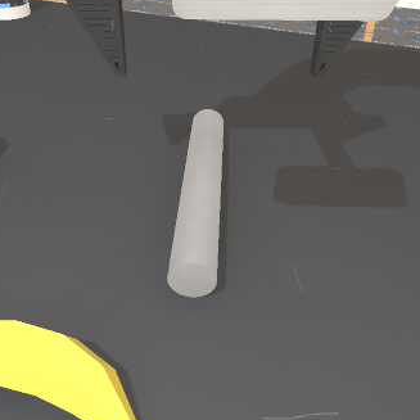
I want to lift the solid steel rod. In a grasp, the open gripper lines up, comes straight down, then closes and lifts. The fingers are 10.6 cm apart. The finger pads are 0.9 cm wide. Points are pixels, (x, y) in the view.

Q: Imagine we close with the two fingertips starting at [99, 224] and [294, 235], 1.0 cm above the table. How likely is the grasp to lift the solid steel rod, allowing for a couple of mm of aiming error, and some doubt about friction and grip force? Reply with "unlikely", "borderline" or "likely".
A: borderline
